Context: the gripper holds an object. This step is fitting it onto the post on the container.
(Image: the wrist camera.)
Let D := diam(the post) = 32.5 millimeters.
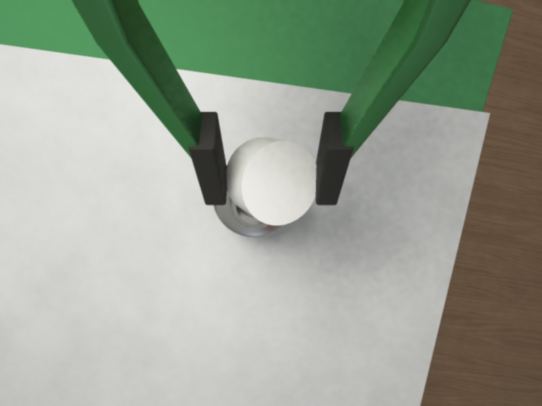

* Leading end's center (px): (261, 176)
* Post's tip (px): (256, 204)
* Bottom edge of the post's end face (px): (256, 227)
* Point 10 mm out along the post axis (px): (256, 208)
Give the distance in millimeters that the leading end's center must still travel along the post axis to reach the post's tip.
Unclear when looking along the axis: about 46 to 73 mm. A look from the side would settle it.
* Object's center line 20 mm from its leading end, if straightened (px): (264, 183)
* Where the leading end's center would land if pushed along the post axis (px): (255, 160)
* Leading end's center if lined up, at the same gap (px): (262, 234)
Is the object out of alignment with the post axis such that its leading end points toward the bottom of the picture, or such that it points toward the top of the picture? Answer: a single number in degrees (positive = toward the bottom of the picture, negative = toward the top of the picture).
-1
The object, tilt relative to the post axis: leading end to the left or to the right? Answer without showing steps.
Left
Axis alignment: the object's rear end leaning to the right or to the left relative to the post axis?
Right
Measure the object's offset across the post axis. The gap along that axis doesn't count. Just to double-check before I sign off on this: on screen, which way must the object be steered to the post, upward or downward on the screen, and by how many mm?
Downward, 29.1 mm
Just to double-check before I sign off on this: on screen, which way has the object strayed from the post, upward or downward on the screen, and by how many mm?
Upward, 29.1 mm
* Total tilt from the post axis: 20 degrees
